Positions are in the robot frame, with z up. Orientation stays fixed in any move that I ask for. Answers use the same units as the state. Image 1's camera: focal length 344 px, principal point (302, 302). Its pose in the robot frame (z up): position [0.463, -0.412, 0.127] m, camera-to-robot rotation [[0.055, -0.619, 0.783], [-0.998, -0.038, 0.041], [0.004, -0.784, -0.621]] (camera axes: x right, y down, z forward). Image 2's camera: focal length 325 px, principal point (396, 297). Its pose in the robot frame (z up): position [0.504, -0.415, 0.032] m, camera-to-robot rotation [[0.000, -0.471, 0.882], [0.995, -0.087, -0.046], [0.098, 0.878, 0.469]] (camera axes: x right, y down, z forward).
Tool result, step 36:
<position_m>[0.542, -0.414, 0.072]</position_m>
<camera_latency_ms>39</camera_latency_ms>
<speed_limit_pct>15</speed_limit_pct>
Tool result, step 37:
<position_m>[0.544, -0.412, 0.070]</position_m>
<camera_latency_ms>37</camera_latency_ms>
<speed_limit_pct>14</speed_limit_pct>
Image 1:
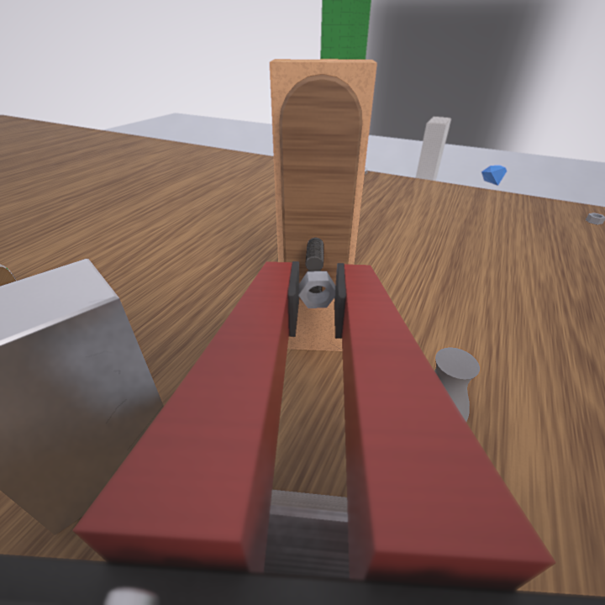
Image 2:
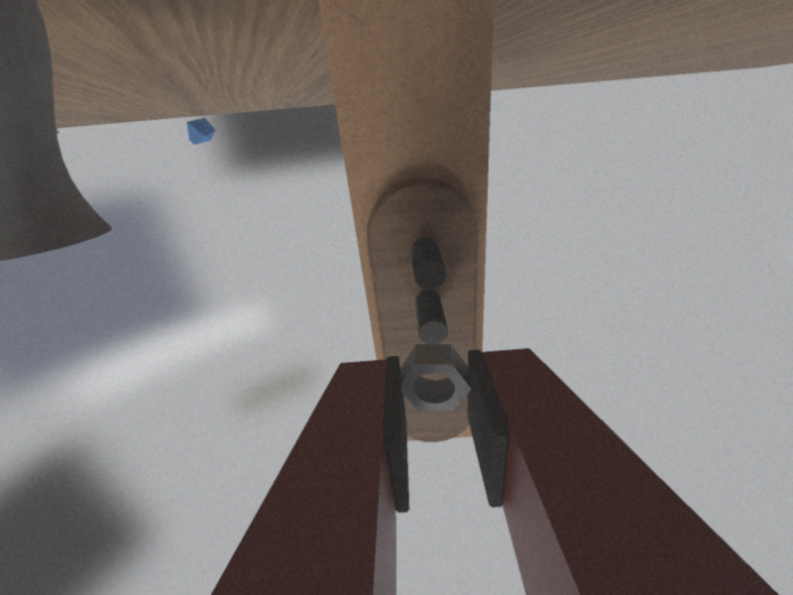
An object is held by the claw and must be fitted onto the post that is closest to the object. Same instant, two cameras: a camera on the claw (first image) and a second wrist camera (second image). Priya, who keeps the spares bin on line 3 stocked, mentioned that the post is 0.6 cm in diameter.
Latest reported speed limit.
14%
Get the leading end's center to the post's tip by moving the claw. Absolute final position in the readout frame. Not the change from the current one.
[0.554, -0.411, 0.071]
